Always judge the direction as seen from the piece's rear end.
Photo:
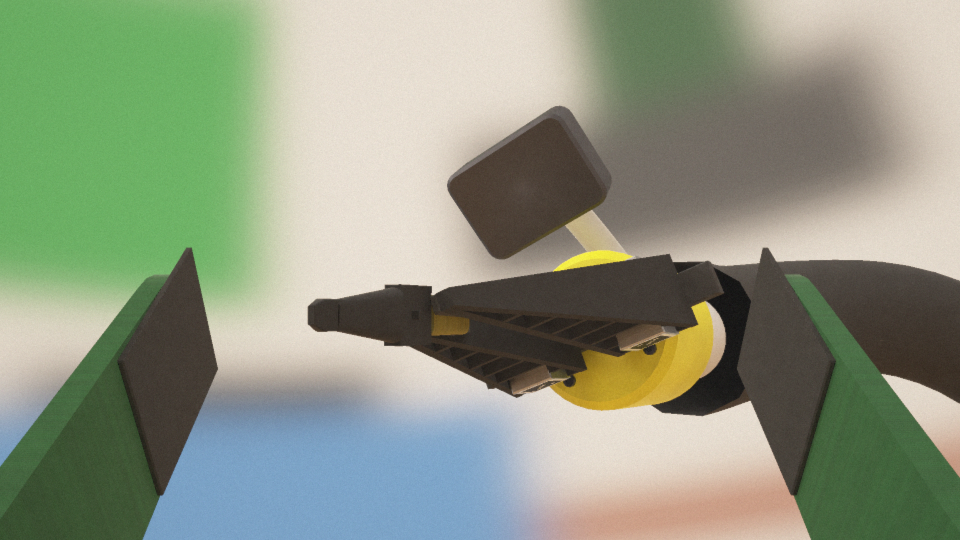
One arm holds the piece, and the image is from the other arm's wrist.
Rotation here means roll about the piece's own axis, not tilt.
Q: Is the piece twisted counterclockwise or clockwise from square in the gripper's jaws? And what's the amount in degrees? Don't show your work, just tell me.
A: counterclockwise, 22°

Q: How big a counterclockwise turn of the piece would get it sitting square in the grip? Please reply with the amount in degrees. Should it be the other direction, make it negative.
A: -22
